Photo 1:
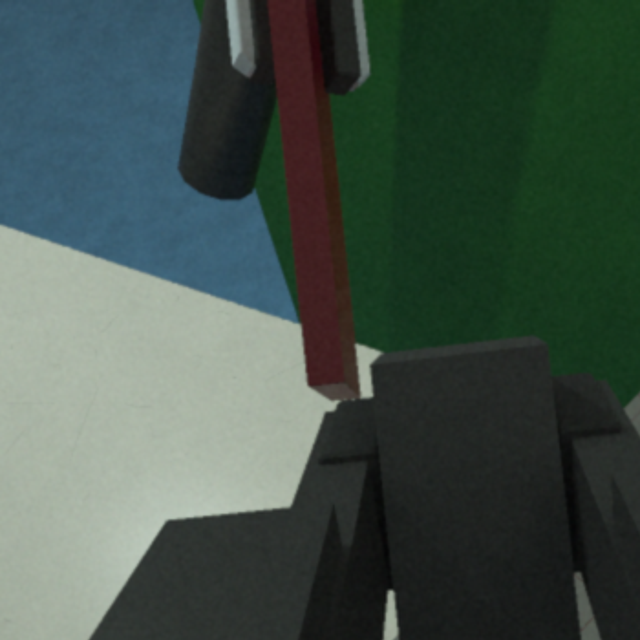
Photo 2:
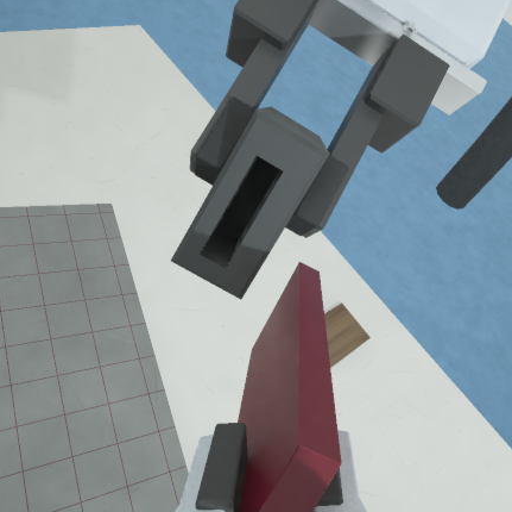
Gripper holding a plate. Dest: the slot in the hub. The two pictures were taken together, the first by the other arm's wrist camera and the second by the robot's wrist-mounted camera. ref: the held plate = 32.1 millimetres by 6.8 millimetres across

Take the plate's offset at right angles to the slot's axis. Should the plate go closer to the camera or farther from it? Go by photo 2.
Closer
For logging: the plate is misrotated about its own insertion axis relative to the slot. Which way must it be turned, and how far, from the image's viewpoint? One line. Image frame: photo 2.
clockwise 3 degrees
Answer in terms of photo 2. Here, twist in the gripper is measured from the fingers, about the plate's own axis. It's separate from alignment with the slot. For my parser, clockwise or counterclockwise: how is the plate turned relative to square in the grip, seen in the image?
clockwise
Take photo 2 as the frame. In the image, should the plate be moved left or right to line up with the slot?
Left
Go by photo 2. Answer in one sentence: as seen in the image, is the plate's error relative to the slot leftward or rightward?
Its error is rightward.
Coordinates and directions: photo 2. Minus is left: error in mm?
19.3 mm
